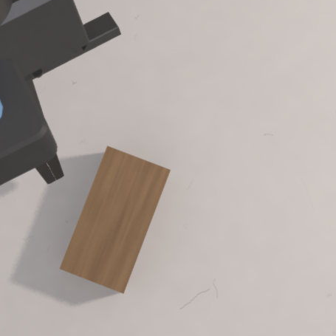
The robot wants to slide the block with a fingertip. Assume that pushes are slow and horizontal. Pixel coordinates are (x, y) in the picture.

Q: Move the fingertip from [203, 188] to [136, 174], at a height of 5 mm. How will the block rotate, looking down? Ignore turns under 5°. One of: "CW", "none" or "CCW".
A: CCW
